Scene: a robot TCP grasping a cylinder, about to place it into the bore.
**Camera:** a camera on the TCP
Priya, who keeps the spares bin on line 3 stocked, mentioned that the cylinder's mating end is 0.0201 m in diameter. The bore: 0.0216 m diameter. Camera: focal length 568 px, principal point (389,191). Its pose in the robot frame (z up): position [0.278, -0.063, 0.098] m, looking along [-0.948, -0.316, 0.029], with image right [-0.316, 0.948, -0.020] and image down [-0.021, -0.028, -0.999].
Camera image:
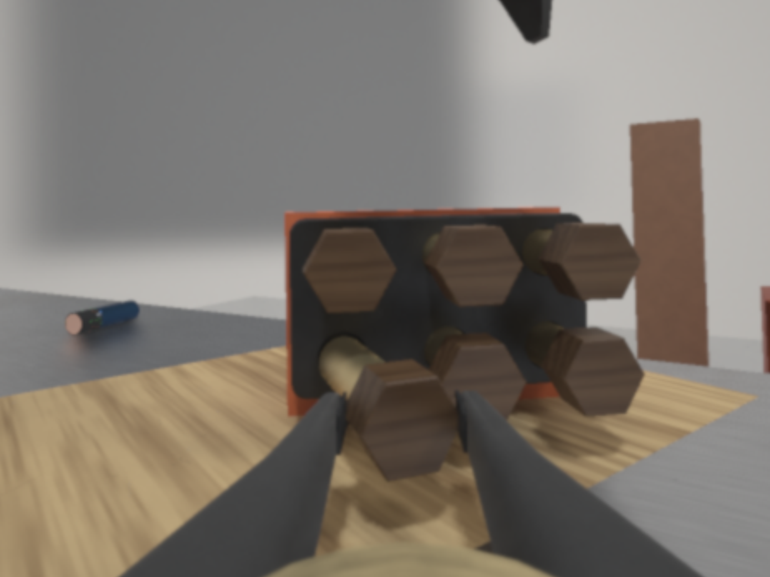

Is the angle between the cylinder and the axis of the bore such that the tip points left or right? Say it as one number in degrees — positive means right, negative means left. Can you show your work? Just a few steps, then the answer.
Tip at (341,360)
50 mm back along its center line: (381,397)
If it were straight, that would be at (351,400)
The difference has a component of 29.6 px right
At about 3.0 px/mm, that's 29.6 / 3.0 = 9.9 mm
Its tail end leans asin(9.9 / 50) = 11° that way, so its tip points left
Final answer: -11
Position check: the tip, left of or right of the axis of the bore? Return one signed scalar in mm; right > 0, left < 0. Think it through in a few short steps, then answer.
Tip at (341,360), bore at (343,357)
Gap along the axis ≈ 7.1 mm
Pushed straight in, it lands at (340,356)
Its miss has a component of 2.2 px left
Scale that way ≈ 2.33 px/mm
Offset = 2.2 / 2.33 = 0.9 mm
Final answer: -0.9
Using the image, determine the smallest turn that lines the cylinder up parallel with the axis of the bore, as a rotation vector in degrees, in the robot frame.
[0, 0, -11]
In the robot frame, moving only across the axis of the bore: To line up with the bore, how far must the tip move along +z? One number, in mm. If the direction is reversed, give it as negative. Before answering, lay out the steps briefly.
Move right ≈ 0.9 mm, along [-0.45, 0.89, -0.02]
Move down in the image ≈ 0.5 mm, along [0.01, -0.02, -1.00]
z: 0.9 × -0.02 + 0.5 × -1.0 = -0.5 mm
Final answer: -0.5
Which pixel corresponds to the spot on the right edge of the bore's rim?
(367,356)
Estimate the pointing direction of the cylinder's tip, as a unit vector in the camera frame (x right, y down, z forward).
[-0.34, 0.03, 0.94]
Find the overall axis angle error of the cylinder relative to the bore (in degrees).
11°
